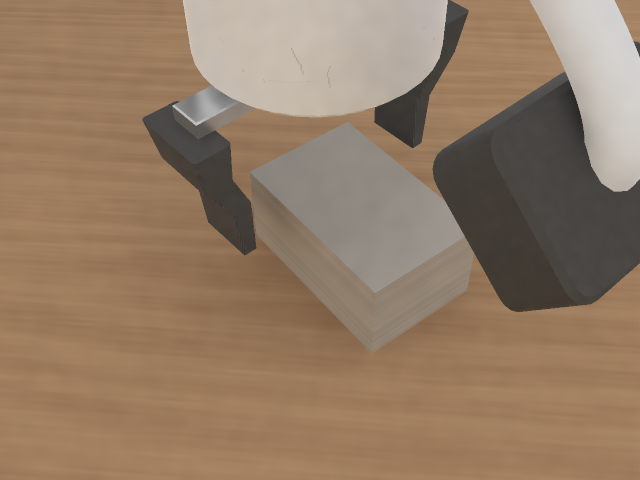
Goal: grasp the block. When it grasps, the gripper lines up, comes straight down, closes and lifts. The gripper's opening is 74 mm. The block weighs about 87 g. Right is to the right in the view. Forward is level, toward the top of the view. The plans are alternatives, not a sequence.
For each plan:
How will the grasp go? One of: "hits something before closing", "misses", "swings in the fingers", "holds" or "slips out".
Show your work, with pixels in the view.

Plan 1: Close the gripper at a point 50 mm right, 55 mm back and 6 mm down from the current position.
Open fingertips: [395, 377] and [550, 252]
Their height above the table: 18 mm
Way in: clear.
Between the pads: nothing. They close 6 mm to the side of it.
Answer: misses

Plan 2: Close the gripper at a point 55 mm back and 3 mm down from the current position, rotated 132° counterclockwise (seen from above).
Open fingertips: [206, 297] and [437, 317]
Their height above the table: 20 mm
Way in: clear.
The fingers overlap it by 12 mm from their tips.
They meet a corner or a slope.
That's too steep for friction to hold.
Answer: slips out

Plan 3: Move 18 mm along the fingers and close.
Open fingertips: [242, 265] and [390, 169]
Their height above the table: 6 mm
Way in: clear.
The fingers overlap it by 27 mm from their tips.
Width at the pads: 44 mm
Once gripped, the pads press on it head-on.
Weight: about 87 g
Center of mass: [359, 231], 25 mm horizontally from the middle of where it's gripped
The pads can hold that.
Answer: holds
